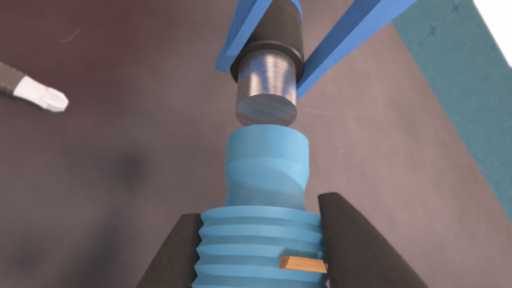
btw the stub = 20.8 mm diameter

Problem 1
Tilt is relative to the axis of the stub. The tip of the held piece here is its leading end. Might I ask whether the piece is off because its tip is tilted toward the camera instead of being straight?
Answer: Yes
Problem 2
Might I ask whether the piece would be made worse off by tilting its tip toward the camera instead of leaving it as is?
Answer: Yes
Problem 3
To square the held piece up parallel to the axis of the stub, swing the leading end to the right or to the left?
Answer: left
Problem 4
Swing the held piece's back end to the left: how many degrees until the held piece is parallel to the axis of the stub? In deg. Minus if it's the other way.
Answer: -2
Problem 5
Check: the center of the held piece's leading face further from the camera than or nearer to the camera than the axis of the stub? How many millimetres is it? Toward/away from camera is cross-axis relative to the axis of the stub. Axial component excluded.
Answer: further, 1.9 mm
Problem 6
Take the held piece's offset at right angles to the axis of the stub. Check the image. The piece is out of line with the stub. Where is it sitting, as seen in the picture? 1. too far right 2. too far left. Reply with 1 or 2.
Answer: 1
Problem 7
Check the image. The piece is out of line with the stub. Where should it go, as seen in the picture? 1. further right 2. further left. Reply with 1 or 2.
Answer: 2
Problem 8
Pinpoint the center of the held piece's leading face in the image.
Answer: (267, 143)
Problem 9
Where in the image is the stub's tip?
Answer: (266, 114)
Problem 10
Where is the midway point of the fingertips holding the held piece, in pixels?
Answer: (261, 212)
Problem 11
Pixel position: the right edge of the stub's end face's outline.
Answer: (297, 114)
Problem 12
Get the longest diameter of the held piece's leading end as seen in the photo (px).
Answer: 80 px
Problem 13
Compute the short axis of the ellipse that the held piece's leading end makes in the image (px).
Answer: 35 px
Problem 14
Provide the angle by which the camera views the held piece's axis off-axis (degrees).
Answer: 64 degrees
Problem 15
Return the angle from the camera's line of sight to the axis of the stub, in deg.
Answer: 53 degrees
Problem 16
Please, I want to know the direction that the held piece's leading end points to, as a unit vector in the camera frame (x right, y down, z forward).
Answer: [0.06, -0.90, 0.43]
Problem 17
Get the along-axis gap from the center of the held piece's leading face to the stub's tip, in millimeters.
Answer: 10.3 mm
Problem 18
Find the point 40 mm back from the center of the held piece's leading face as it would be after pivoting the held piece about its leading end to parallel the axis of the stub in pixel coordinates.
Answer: (265, 275)
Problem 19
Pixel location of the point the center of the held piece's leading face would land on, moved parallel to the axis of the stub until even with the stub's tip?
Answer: (268, 117)
